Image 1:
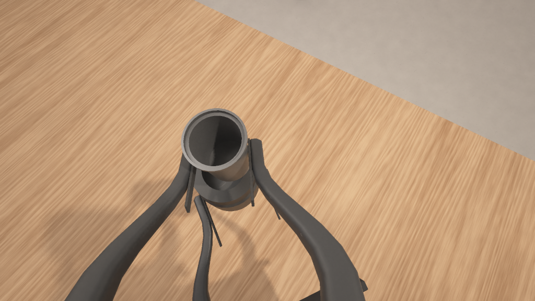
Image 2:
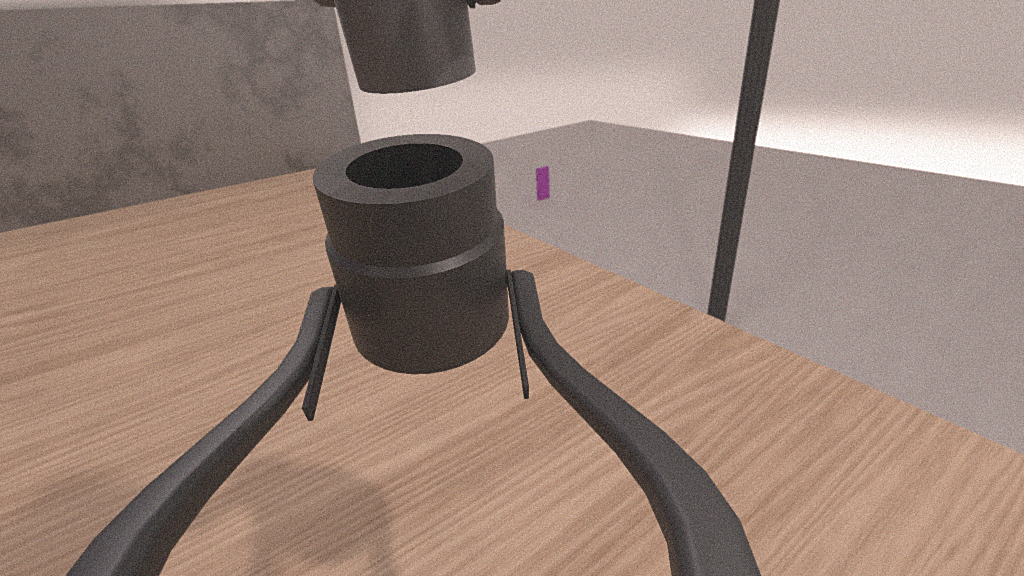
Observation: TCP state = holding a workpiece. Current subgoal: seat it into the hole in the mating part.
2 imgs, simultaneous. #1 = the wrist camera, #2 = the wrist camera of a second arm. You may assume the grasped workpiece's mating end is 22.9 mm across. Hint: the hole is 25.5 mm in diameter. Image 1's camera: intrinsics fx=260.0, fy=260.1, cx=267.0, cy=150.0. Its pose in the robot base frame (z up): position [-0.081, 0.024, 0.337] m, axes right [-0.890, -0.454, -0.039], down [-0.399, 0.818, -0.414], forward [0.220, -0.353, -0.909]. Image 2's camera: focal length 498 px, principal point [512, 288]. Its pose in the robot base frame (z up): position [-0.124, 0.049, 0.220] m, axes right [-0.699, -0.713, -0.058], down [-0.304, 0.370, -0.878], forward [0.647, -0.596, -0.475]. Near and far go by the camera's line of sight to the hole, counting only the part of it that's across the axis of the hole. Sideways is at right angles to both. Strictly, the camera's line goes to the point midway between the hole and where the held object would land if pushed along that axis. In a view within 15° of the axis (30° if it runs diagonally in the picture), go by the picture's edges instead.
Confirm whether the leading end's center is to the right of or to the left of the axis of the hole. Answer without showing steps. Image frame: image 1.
right
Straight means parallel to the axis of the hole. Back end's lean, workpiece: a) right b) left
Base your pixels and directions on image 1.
b
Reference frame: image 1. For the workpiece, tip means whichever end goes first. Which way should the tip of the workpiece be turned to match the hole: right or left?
Left
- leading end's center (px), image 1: [229, 160]
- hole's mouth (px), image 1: [223, 169]
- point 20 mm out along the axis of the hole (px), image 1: [217, 160]
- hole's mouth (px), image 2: [405, 163]
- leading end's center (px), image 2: [417, 77]
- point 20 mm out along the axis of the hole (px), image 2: [388, 66]
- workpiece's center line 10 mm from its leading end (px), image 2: [406, 20]
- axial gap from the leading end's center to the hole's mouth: 18.0 mm
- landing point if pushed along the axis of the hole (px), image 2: [430, 165]
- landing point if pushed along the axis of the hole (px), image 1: [233, 168]
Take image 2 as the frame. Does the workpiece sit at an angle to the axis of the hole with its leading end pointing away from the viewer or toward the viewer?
toward
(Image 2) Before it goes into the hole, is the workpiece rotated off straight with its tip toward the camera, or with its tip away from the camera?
It's rotated with its tip toward the camera.
